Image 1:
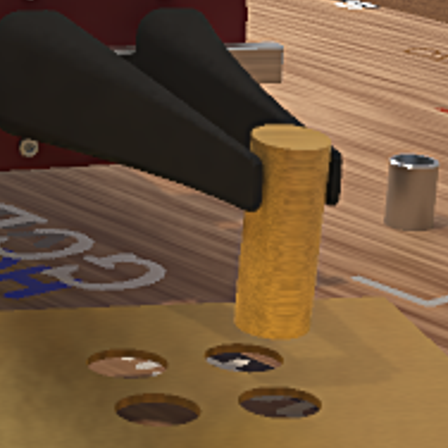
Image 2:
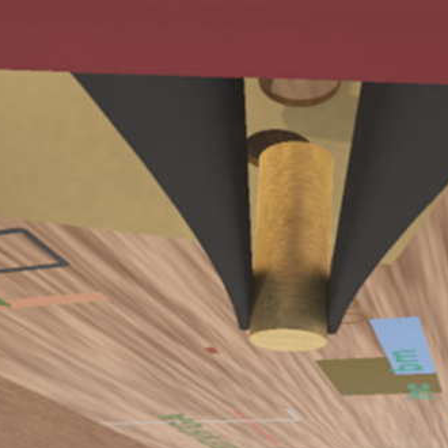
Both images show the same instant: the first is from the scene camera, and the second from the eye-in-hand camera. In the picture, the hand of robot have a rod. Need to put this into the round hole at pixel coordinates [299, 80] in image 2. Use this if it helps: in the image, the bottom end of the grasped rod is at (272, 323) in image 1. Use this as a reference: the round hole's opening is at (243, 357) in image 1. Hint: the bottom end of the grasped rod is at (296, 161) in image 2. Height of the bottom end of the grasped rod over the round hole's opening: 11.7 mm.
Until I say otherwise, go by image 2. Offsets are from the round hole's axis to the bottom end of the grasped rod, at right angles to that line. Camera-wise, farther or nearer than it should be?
Farther

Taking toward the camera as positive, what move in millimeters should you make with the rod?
11.4 mm

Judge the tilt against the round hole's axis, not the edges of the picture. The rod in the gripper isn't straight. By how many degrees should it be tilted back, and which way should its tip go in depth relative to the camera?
4°, tip away from the camera
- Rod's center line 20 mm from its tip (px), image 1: (281, 234)
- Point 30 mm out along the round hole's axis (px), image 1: (251, 224)
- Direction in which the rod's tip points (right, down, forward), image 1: [-0.13, 0.88, 0.45]
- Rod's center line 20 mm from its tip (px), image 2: (292, 247)
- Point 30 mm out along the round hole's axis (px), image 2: (292, 210)
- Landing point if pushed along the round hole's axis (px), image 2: (298, 115)
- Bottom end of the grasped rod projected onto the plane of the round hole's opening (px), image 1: (268, 375)
